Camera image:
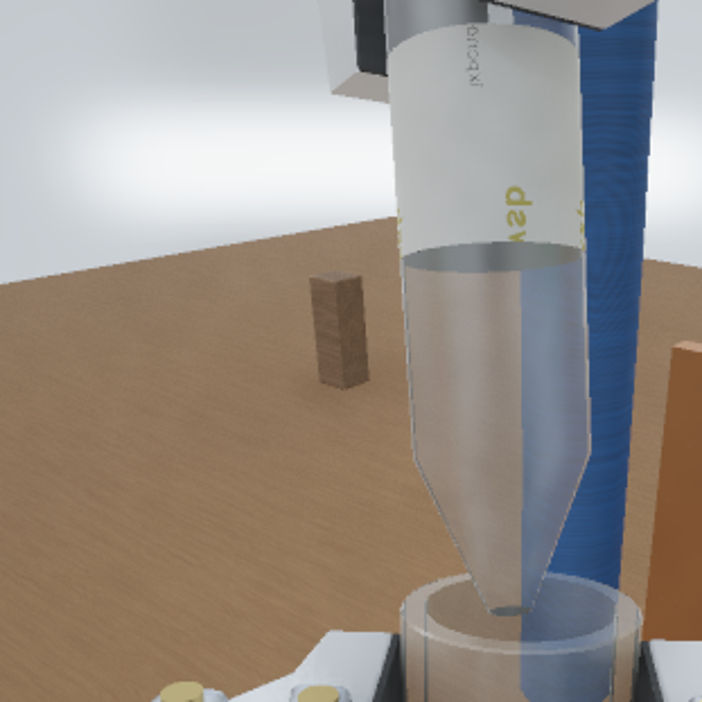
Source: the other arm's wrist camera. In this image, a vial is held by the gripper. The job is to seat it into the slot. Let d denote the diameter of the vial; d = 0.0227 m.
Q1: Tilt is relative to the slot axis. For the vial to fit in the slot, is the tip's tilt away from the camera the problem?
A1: No
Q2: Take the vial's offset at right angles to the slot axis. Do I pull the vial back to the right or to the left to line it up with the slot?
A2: right
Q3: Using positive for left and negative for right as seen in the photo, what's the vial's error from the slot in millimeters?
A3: +1.5 mm
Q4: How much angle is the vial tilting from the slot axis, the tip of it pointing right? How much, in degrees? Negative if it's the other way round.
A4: 4
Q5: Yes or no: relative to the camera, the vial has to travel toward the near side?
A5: No
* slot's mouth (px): (521, 605)
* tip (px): (510, 611)
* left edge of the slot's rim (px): (425, 602)
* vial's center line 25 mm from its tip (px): (500, 419)
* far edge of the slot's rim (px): (521, 576)
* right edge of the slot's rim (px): (617, 608)
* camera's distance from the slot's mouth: 12.1 cm
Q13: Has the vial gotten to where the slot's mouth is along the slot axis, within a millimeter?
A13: yes
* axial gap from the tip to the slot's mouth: 0.5 mm
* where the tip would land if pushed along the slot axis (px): (509, 614)
